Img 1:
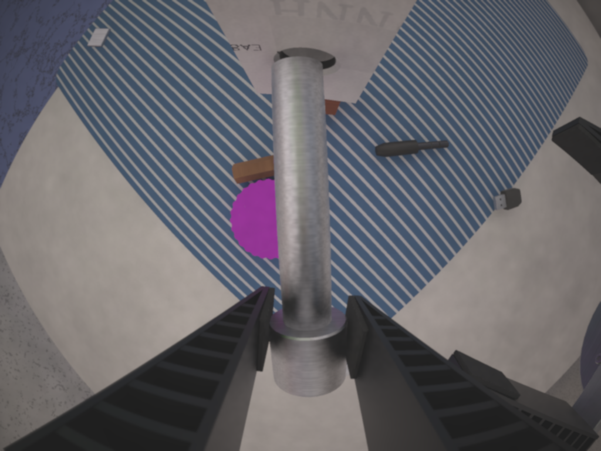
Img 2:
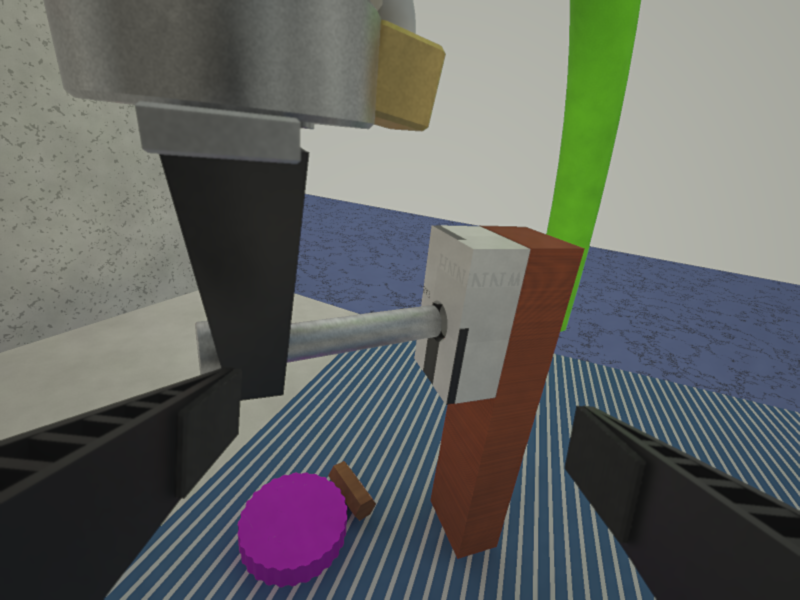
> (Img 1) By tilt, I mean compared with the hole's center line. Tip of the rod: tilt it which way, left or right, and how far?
9° to the right
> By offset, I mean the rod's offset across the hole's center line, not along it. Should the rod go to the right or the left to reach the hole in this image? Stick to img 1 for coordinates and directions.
The right
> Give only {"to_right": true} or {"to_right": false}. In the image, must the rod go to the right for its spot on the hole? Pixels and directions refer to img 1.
{"to_right": true}
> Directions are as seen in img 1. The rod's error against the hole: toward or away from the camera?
Away
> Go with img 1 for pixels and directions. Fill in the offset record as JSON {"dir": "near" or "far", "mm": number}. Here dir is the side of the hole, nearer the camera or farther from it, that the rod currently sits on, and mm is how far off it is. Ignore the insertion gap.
{"dir": "far", "mm": 1}
